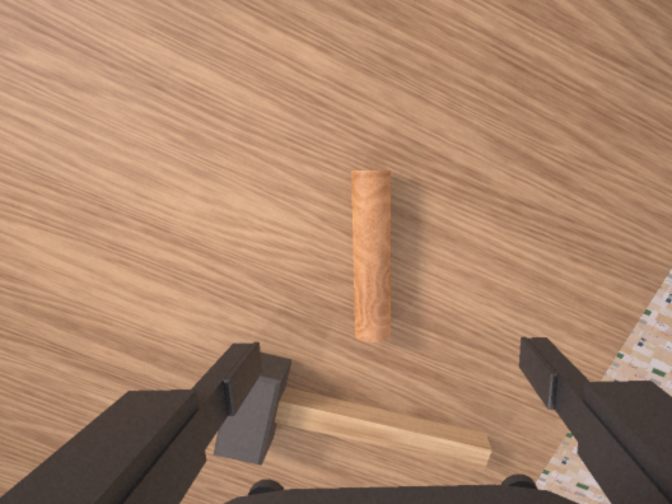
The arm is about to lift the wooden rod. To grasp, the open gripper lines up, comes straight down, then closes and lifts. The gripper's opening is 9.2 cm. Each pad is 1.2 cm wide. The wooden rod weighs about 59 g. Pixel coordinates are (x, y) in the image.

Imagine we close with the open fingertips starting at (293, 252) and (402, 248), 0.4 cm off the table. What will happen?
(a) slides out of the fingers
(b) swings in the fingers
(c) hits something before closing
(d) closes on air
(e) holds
e
